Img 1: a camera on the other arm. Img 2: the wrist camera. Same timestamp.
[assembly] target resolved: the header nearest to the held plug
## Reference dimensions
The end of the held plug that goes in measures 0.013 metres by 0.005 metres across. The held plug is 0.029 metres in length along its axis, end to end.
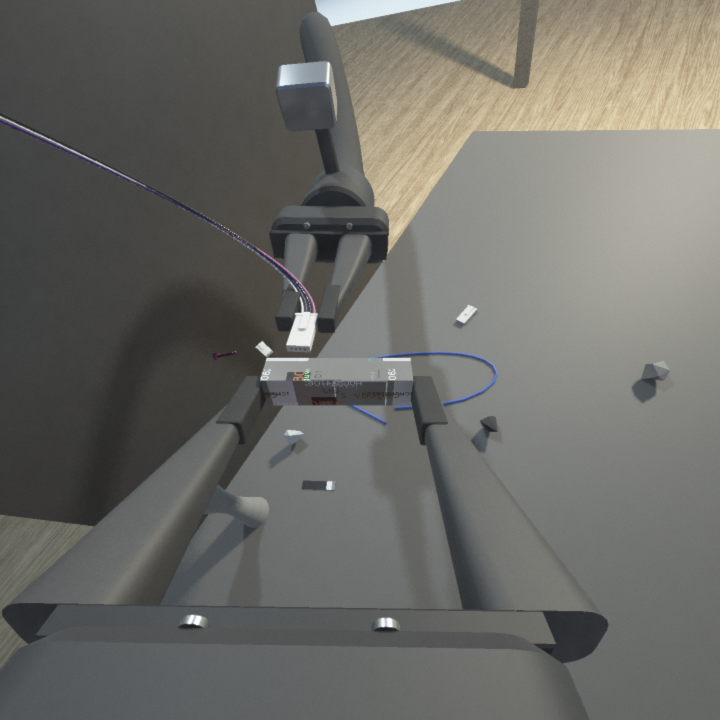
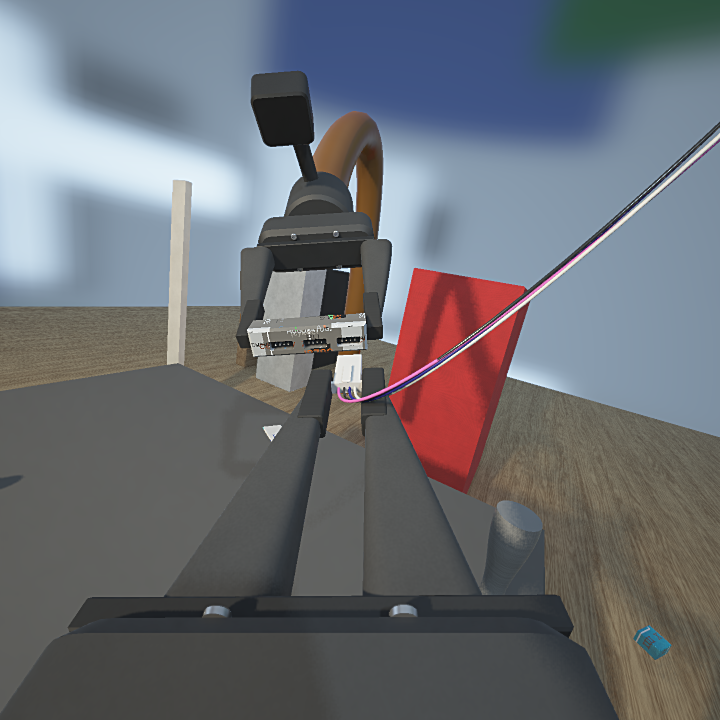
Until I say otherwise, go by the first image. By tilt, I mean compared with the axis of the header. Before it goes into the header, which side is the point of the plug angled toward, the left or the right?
It's angled toward the left.
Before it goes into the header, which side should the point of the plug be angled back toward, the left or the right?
It should be angled back toward the right.
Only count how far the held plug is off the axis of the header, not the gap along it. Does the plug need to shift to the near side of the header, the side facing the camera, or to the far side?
near
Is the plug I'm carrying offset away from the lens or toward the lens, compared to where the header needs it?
It's offset away from the lens.
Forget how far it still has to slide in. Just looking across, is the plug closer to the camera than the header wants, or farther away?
farther away
